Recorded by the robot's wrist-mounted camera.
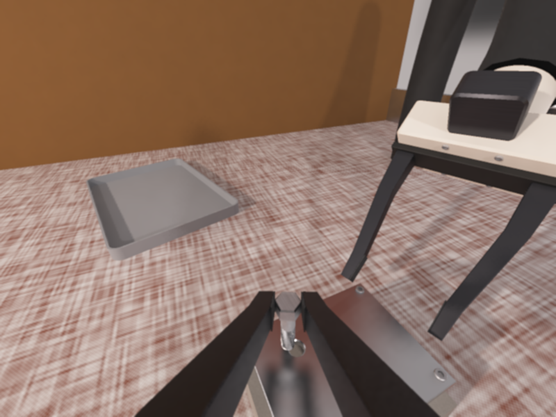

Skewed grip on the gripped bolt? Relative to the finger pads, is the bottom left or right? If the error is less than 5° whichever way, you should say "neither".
neither

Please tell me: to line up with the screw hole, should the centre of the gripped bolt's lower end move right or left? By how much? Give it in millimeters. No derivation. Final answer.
Right, 5.0 mm

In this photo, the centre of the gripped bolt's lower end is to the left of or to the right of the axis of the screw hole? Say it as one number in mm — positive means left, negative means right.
+5.0
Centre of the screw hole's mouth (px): (296, 348)
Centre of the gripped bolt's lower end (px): (288, 343)
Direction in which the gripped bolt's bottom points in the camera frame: [0.02, 0.85, 0.52]
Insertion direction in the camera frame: [0.02, 0.85, 0.52]
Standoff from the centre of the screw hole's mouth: 3.1 mm
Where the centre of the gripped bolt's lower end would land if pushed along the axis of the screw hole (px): (288, 346)
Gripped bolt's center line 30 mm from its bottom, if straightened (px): (288, 310)
